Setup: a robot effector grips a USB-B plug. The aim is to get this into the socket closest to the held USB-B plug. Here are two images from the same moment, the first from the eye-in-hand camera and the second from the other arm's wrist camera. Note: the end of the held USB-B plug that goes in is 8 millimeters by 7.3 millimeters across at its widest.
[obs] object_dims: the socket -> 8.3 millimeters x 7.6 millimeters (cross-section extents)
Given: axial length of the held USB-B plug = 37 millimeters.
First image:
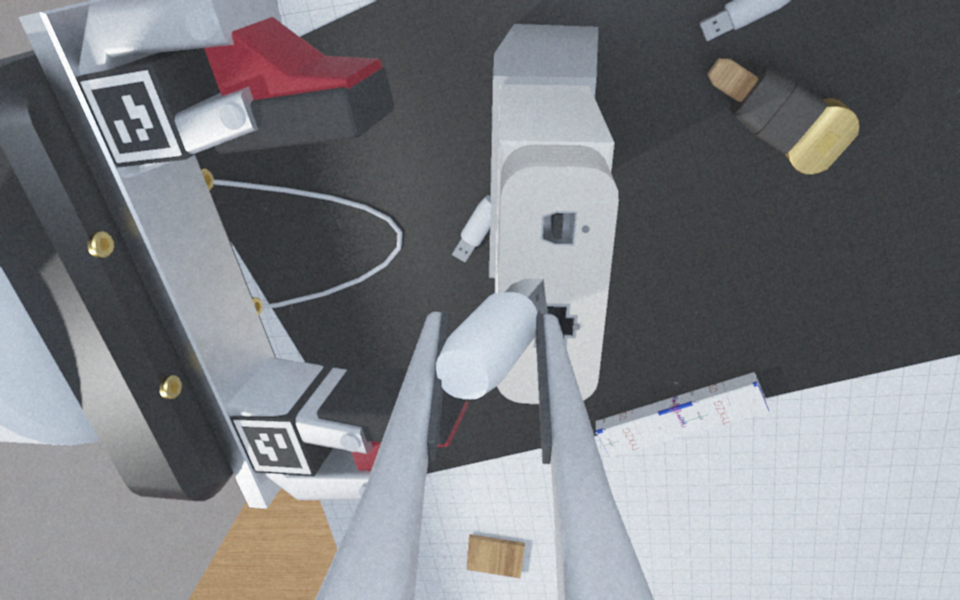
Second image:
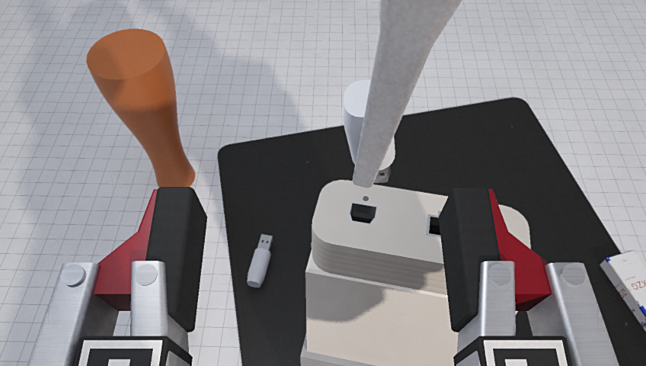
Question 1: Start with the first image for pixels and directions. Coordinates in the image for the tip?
(529, 295)
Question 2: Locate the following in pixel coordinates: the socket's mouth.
(558, 228)
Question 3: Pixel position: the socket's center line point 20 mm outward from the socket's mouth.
(564, 265)
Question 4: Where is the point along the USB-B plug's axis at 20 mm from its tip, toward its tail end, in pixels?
(497, 333)
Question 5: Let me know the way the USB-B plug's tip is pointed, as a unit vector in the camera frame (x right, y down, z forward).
[0.37, -0.36, 0.86]
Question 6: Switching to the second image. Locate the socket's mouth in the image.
(362, 213)
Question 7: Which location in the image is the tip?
(376, 171)
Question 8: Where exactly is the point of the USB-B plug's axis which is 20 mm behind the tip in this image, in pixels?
(370, 136)
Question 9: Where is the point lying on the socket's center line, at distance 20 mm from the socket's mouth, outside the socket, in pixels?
(367, 171)
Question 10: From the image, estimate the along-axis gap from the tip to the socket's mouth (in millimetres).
28.7
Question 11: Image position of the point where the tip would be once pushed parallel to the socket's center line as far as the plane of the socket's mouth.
(368, 233)
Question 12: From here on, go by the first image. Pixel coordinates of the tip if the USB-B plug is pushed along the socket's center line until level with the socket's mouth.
(525, 239)
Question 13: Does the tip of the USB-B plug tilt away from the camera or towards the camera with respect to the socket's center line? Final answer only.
away
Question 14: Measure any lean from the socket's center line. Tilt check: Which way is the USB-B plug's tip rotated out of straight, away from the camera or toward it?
The tip is rotated 9.7° away from the camera.
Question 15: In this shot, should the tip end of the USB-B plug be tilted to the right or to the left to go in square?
It should be tilted to the left.
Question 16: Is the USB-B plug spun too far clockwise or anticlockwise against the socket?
anticlockwise
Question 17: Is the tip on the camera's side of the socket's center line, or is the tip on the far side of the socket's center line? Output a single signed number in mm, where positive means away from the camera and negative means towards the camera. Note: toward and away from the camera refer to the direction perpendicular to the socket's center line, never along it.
1.8
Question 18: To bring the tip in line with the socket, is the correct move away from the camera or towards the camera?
towards
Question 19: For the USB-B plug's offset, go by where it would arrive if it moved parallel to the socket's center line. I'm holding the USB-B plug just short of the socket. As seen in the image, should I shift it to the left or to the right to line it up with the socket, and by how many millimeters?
To the right, 8.3 mm
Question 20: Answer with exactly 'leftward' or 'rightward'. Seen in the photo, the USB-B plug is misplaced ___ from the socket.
leftward
